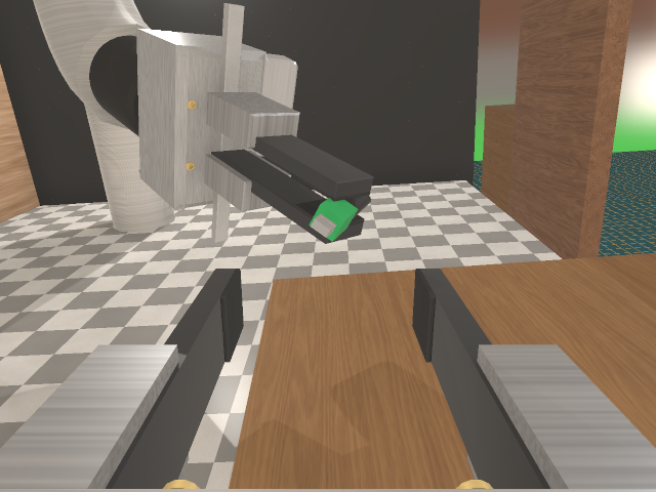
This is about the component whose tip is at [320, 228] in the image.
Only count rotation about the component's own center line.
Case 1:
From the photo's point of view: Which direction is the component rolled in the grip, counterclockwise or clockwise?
clockwise
